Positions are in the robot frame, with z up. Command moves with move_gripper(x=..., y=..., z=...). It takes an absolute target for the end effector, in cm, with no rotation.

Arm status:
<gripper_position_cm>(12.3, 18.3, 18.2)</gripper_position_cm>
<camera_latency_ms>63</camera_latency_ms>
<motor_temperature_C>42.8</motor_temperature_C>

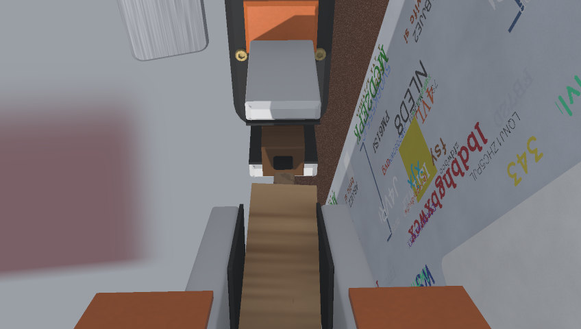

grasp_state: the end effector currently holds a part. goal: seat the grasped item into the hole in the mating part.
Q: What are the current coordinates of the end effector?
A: (12.3, 18.3, 18.2)

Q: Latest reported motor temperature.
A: 42.8 C
